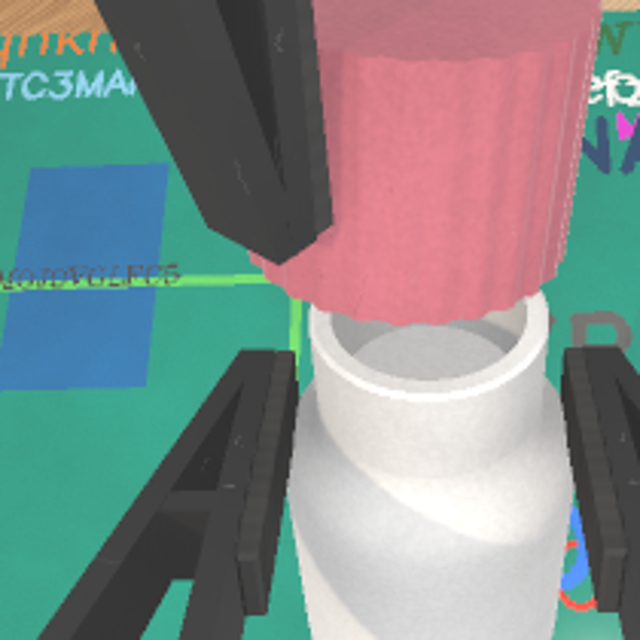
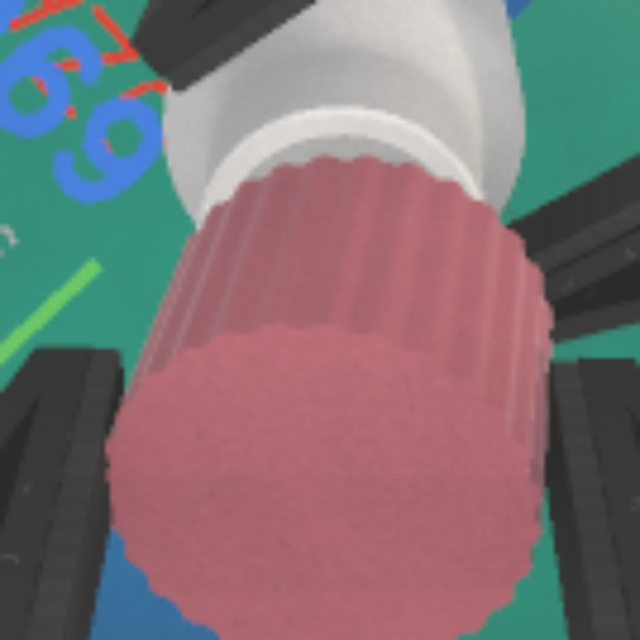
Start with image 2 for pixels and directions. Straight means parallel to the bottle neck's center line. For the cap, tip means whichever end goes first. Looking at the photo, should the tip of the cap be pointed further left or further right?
It should be pointed further left.
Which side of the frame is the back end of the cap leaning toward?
Left
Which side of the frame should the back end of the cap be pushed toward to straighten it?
Right
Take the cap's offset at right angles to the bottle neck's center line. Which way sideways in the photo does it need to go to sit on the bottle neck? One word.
left
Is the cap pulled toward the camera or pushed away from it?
pushed
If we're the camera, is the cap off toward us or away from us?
away from us
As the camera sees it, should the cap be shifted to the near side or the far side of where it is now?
the near side
